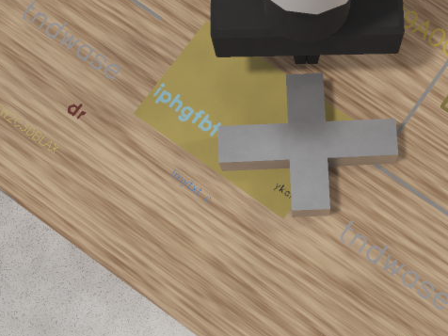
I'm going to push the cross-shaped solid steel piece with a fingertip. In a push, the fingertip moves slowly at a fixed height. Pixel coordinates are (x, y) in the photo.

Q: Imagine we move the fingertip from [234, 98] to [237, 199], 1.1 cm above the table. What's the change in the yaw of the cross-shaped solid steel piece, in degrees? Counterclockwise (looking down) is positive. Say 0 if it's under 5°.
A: 42
